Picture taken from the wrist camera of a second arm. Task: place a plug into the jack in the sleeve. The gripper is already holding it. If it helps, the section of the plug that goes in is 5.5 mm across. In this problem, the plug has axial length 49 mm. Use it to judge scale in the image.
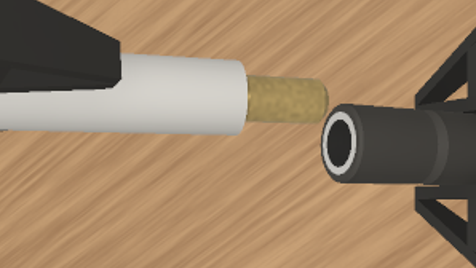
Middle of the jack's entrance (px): [339, 143]
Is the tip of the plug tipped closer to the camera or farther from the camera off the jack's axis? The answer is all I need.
Closer
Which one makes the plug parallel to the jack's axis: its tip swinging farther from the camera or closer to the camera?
Farther
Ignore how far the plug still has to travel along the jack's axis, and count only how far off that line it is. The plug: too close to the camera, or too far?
Too close
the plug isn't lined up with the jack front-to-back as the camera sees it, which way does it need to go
back, away from the camera
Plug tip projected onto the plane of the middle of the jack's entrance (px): [350, 103]
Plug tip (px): [322, 101]
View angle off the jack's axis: 58°
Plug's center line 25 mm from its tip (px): [113, 92]
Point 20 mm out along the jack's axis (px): [190, 135]
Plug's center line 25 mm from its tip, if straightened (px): [120, 85]
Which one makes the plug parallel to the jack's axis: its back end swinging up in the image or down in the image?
Up
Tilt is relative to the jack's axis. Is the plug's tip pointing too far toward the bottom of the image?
No
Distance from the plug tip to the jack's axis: 0.54 cm
